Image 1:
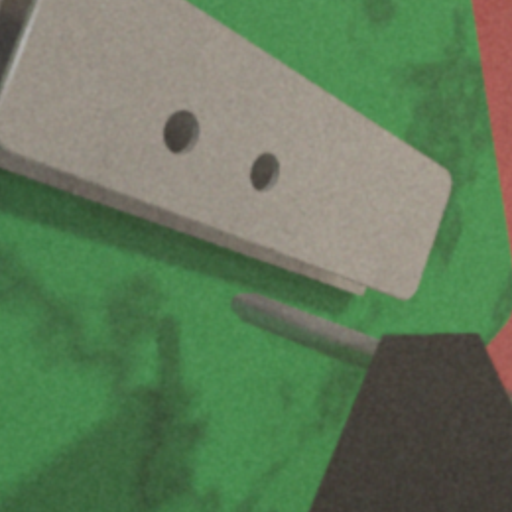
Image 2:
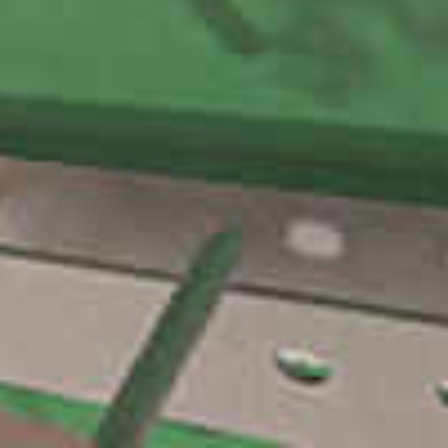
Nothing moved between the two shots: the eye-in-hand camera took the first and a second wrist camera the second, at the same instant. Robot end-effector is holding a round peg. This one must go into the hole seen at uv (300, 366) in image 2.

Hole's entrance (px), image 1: (265, 172)
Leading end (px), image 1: (237, 302)
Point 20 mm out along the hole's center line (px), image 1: (350, 194)
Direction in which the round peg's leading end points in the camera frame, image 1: [-0.77, -0.22, 0.60]
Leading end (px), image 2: (232, 236)
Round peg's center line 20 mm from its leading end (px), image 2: (159, 365)
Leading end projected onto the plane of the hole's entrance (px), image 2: (232, 235)
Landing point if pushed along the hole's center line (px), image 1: (236, 302)

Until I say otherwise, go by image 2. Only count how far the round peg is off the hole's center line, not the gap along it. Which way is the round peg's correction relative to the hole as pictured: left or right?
Right

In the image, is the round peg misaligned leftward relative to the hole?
Yes

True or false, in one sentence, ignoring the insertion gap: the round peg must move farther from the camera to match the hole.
True, it must move farther from the camera.

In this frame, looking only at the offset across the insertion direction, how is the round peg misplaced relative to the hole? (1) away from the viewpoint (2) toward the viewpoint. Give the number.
2

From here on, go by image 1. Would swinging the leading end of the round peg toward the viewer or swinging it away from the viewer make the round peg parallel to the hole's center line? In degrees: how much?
0°

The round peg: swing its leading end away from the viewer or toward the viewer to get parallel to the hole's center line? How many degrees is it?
0°
